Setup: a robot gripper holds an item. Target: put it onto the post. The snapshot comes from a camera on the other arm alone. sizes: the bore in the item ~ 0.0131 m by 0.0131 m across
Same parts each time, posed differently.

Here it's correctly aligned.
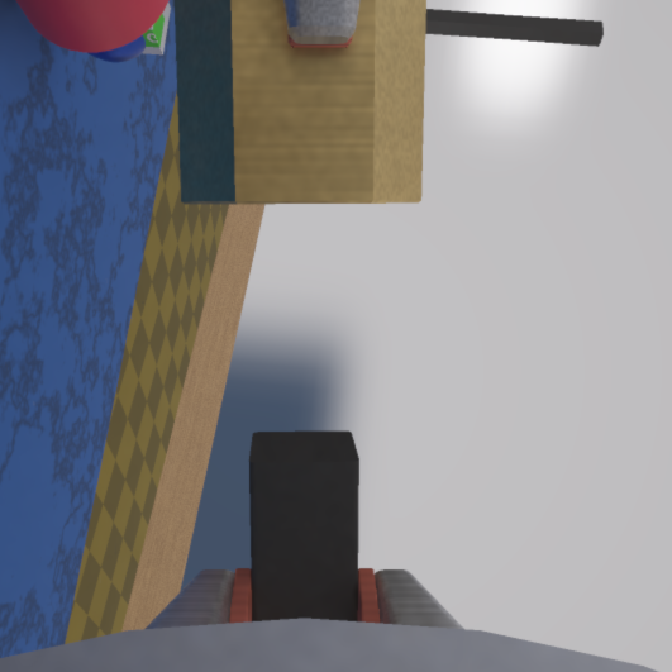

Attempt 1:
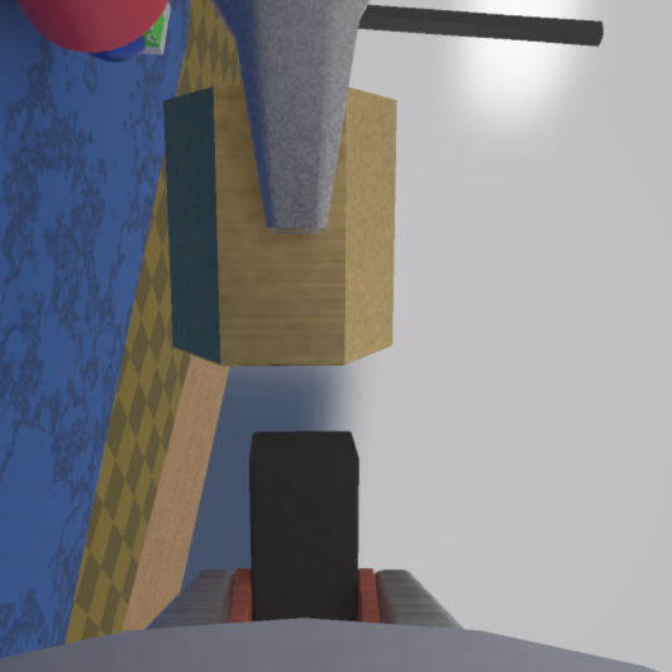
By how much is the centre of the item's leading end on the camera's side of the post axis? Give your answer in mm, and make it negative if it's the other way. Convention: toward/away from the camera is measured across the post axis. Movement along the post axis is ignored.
-5
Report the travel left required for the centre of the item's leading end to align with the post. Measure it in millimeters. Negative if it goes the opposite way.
-2
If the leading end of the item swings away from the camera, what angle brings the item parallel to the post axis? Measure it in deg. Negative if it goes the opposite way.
0
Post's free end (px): (303, 445)
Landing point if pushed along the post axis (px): (284, 433)

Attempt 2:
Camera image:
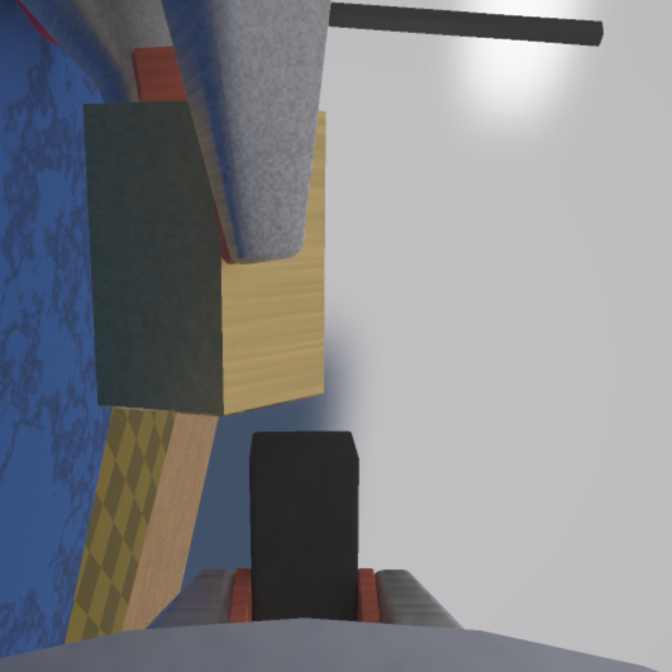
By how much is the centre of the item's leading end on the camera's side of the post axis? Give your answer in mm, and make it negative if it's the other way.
+4
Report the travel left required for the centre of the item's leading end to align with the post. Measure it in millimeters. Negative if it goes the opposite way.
-11
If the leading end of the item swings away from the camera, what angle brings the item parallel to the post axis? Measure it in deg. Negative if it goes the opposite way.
0
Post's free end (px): (303, 445)
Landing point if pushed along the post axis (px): (208, 459)

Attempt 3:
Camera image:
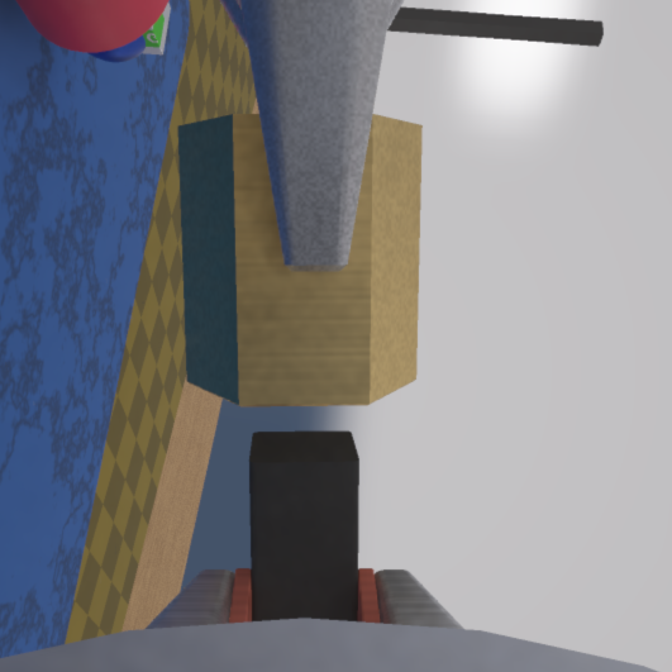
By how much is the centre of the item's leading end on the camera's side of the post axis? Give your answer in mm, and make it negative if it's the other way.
0
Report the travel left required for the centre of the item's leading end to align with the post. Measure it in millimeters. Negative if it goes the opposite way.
0
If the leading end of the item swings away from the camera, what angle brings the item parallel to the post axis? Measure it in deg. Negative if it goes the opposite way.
0
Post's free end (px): (303, 445)
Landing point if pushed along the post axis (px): (302, 445)

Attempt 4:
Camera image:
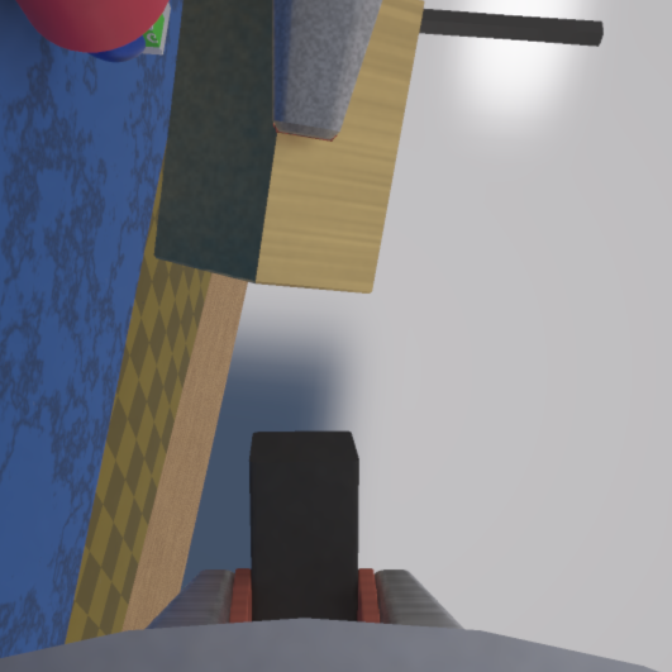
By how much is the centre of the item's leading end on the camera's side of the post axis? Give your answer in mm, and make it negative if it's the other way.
0
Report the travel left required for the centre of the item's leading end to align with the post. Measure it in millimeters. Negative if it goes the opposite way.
-4
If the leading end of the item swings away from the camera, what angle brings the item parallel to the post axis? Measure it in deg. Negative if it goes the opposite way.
-2
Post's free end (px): (303, 445)
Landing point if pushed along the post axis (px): (270, 446)
